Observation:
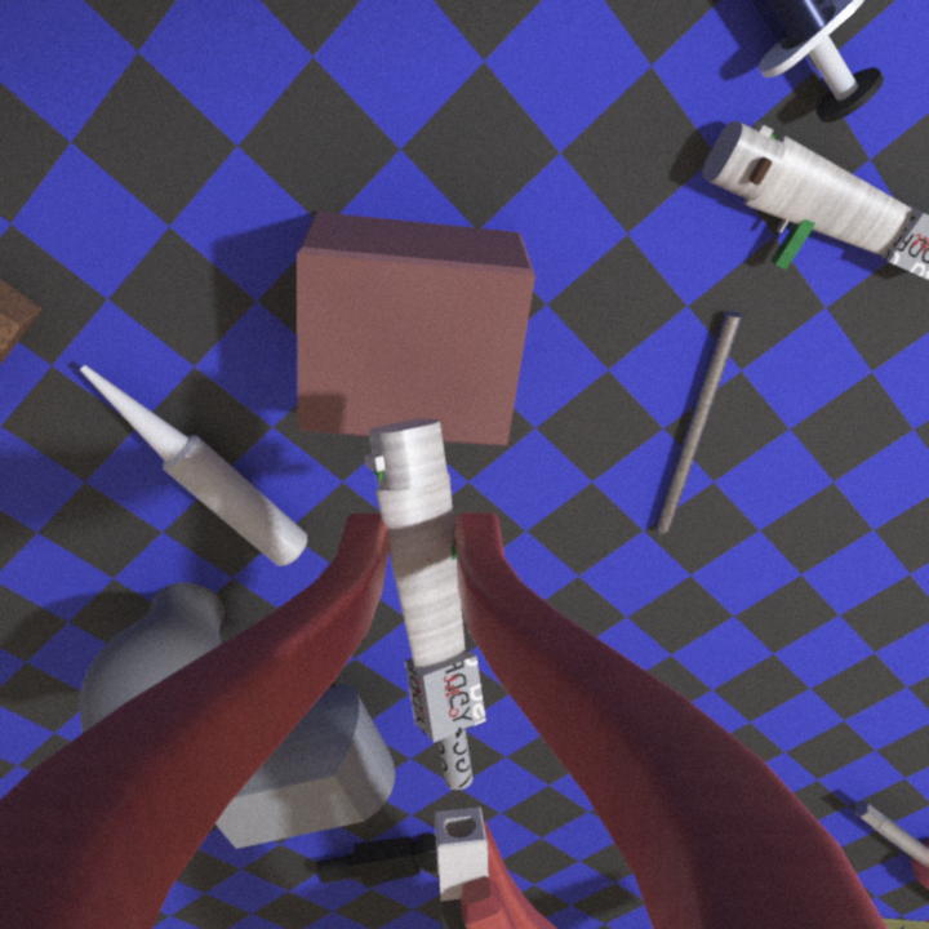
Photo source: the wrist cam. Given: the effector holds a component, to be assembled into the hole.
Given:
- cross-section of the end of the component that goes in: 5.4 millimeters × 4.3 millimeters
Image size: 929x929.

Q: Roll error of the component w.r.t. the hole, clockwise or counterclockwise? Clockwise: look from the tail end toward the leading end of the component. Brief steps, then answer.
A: Across its leading end, its midline runs from [446, 787] to [471, 776]
Matched to the hole, that would run from [445, 784] to [472, 779]
So it's rolled about 23° counterclockwise
Answer: counterclockwise
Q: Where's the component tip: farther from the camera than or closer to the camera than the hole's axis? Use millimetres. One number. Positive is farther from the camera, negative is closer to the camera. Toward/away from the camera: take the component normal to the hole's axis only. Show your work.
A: Leading end at [459, 781], hole at [460, 825]
Gap along the axis ≈ 12.7 mm
Pushed straight in, it lands at [461, 834]
Its miss has a component of 9.2 px closer to the camera
Scale that way ≈ 3.76 px/mm
Offset = 9.2 / 3.76 = 2.4 mm
Answer: -2.4
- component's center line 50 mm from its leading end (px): [421, 536]
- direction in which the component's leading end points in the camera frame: [0.14, 0.97, 0.20]
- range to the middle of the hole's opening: 17.2 cm
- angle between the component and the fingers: 98 deg
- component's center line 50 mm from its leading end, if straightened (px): [449, 544]
